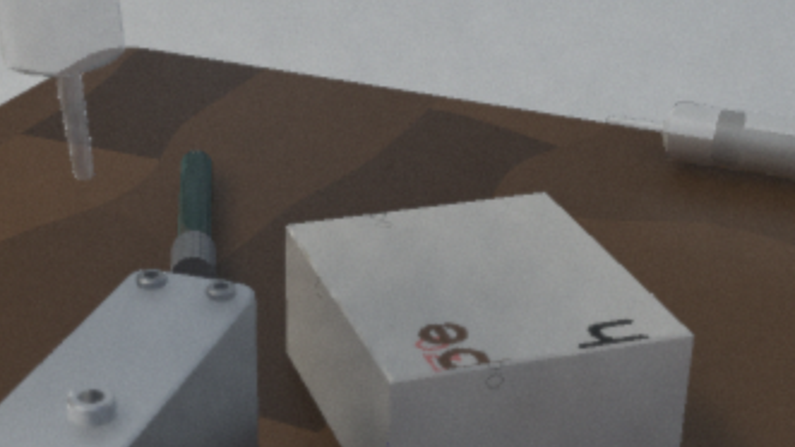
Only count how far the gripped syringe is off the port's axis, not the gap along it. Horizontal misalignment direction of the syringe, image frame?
right

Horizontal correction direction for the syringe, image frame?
left

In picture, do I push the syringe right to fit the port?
No

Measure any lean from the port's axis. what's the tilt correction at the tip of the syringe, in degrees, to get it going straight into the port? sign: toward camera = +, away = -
+3.7°

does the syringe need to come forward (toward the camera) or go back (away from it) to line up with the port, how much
back, 2.0 mm

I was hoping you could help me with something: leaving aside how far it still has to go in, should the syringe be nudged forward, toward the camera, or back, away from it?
back

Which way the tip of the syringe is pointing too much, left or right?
It points too much to the right.
